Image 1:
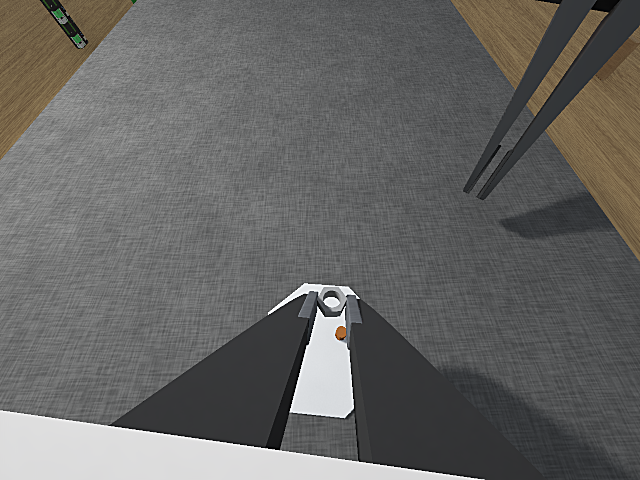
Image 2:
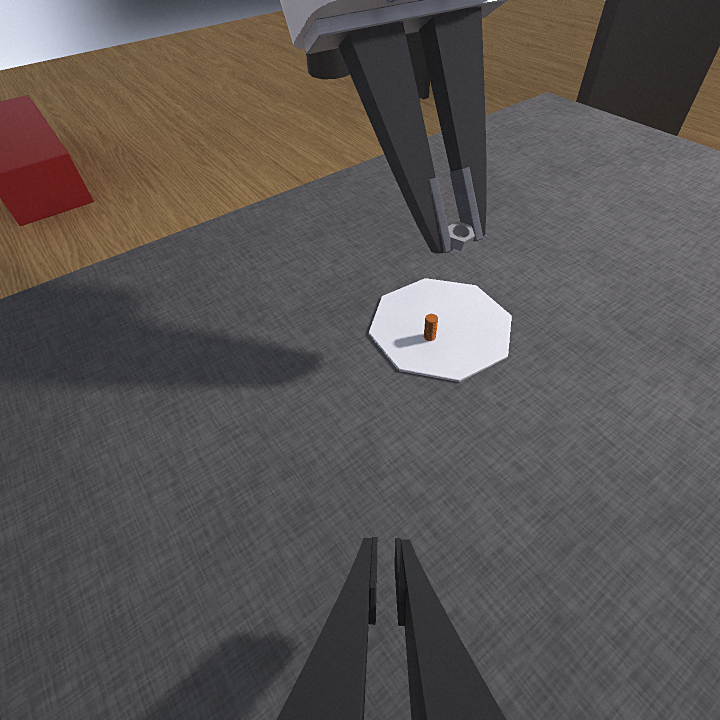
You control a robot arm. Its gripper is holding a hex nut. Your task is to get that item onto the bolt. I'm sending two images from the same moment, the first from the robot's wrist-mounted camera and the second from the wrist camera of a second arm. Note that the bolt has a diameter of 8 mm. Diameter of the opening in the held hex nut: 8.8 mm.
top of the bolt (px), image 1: (341,331)
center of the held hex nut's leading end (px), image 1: (331,304)
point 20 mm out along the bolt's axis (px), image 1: (343,327)
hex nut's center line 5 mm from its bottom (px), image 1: (331,300)
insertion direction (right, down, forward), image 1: [0.02, 0.48, 0.88]
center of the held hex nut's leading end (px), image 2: (457,241)
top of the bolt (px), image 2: (431,317)
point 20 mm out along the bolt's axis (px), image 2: (434,292)
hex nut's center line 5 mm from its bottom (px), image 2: (460,234)
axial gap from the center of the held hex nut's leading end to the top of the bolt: 54.2 mm
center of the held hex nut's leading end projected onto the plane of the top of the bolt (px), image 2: (447,317)
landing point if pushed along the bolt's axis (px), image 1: (330,323)
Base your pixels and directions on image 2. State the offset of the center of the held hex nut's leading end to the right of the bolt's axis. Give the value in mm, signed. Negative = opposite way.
9.2
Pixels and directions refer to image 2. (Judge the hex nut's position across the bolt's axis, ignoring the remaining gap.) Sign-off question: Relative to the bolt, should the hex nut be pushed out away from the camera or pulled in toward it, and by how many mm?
In toward the camera, 1.8 mm
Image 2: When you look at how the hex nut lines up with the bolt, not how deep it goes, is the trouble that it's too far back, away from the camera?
Yes
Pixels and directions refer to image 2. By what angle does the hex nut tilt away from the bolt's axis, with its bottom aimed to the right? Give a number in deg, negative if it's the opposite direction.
-7
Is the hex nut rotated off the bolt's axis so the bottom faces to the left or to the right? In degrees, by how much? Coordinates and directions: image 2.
7° left
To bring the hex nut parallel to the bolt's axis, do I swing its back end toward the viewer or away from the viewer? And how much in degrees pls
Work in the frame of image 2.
9° away
